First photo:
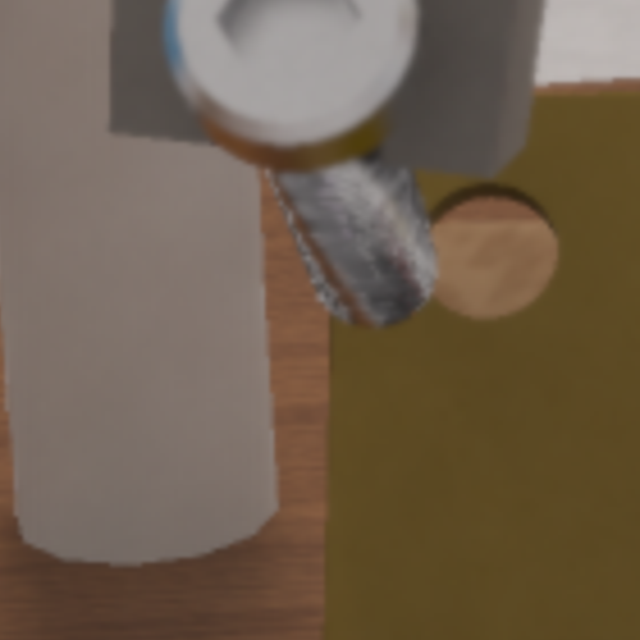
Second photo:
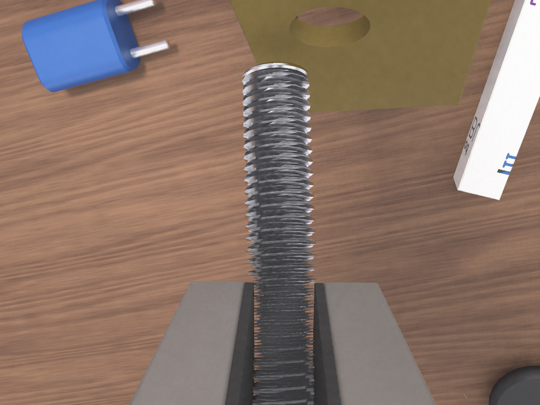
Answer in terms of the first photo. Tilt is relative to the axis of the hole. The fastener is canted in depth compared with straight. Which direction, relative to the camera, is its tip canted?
Away from the camera

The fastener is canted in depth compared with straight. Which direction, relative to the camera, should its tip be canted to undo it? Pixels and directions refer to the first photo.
Toward the camera

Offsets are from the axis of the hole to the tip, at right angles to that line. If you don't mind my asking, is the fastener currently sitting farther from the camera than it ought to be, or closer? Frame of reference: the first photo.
closer

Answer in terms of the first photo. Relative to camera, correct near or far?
Far

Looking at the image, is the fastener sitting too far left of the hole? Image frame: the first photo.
Yes
